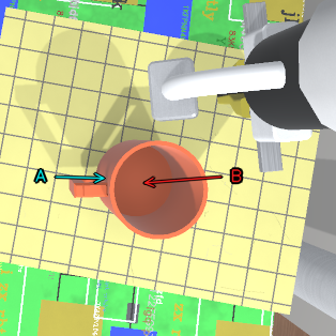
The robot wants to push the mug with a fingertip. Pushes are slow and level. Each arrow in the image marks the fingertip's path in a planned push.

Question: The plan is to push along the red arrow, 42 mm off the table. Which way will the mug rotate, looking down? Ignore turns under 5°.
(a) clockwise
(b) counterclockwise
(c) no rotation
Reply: c
